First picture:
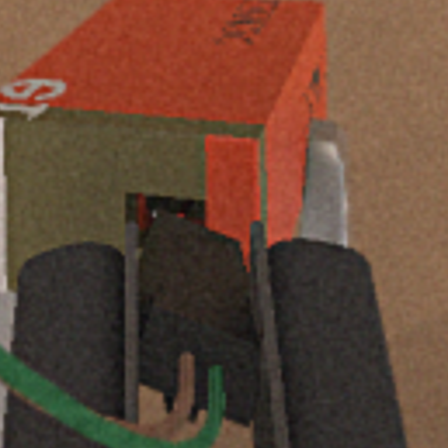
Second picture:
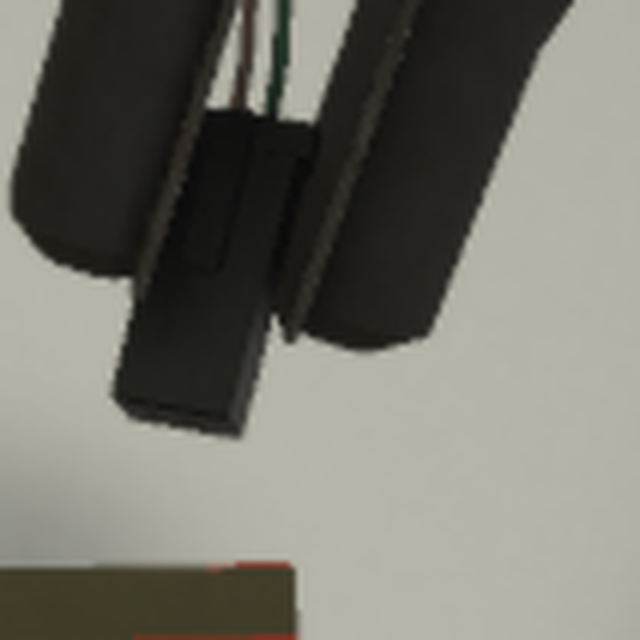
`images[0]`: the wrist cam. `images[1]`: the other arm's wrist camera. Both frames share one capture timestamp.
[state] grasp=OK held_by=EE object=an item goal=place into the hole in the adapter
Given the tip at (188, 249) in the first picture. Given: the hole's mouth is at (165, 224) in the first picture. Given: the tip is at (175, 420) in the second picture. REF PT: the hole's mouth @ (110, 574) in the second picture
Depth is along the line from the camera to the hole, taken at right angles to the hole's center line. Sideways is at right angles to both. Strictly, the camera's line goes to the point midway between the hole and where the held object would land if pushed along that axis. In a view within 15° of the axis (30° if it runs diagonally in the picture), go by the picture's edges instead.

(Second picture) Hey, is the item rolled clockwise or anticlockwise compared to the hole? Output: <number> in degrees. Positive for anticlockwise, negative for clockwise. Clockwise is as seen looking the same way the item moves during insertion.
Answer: -23
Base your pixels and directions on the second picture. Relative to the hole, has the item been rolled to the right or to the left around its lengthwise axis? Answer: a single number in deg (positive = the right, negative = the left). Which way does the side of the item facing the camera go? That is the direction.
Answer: -23
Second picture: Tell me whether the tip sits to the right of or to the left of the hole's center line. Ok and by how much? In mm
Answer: 4 mm right
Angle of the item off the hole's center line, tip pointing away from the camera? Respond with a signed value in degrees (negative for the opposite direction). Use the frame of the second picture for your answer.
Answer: -6
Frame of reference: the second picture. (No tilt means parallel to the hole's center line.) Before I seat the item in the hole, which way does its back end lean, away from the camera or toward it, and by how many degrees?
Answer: Away from the camera, by 6 degrees.
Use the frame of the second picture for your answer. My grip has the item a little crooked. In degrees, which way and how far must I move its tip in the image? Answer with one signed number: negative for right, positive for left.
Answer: -16°
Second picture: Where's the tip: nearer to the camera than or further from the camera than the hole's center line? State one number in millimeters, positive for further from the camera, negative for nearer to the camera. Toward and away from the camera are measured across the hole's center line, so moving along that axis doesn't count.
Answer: 3
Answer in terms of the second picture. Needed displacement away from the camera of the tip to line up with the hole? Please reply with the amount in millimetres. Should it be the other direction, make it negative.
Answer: -3
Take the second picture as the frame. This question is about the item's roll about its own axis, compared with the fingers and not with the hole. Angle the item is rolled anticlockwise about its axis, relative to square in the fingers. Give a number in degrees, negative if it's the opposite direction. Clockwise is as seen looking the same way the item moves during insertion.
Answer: -23
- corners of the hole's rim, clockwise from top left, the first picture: (124, 191), (206, 200), (207, 256), (125, 247)
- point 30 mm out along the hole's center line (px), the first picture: (40, 438)
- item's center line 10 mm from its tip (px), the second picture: (218, 252)
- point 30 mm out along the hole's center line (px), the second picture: (95, 29)
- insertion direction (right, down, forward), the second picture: [0.03, 1.00, 0.00]
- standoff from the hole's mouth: 9 mm
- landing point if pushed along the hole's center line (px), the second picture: (180, 575)
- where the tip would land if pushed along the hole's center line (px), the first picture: (212, 202)
